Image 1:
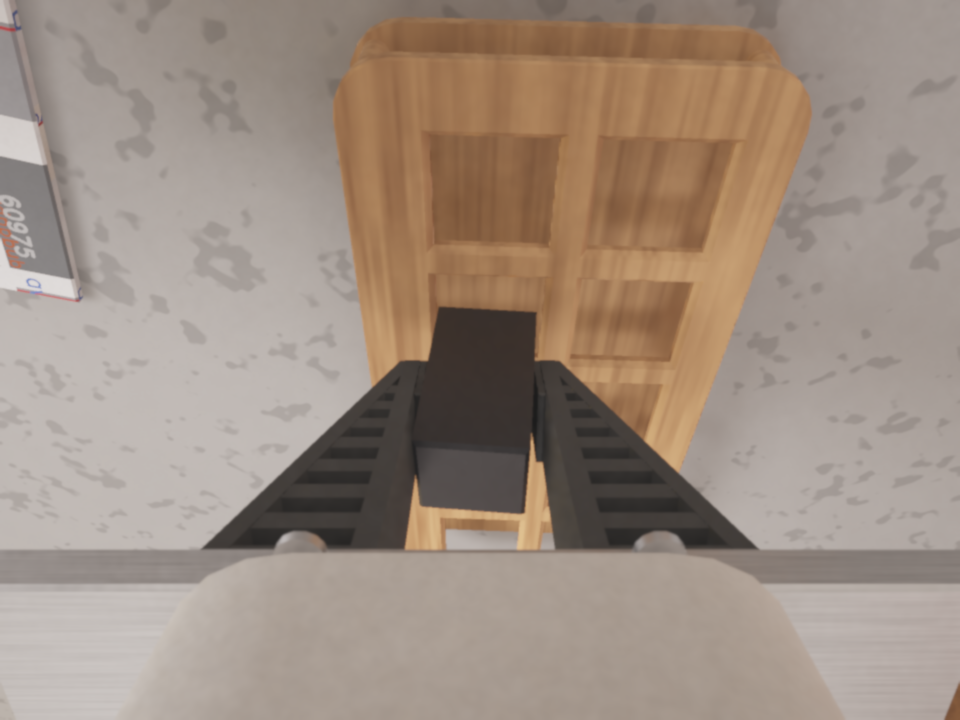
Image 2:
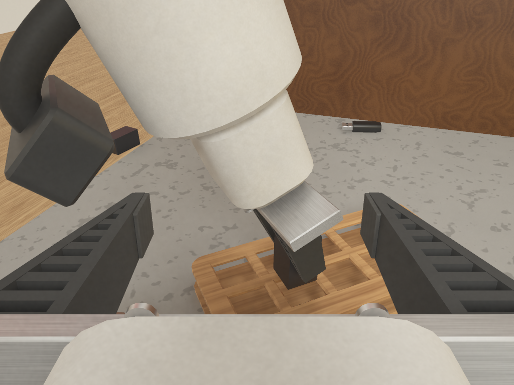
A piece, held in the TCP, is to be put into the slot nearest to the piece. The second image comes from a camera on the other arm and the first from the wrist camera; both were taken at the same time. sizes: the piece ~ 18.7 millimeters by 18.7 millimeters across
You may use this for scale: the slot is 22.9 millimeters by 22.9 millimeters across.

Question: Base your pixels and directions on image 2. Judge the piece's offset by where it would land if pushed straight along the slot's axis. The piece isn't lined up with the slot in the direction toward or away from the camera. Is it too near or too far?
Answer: Too near

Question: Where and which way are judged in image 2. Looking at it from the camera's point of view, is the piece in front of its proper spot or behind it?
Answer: front

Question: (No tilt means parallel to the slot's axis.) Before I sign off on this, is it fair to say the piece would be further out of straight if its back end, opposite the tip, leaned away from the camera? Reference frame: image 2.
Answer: No

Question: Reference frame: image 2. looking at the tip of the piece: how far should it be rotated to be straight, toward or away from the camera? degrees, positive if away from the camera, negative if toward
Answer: -2°

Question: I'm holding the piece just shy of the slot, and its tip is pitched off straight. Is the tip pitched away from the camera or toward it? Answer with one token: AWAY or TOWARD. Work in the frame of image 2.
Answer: AWAY

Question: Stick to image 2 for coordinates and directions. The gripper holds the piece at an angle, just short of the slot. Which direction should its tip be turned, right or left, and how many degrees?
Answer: Right, 2 degrees

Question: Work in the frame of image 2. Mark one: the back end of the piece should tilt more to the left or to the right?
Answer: left

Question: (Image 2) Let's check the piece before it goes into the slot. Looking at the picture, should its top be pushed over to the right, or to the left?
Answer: Left

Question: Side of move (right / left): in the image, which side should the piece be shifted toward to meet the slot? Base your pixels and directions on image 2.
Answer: Right

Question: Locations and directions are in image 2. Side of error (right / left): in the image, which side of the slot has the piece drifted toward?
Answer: Left

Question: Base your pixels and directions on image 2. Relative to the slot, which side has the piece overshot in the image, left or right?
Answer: Left
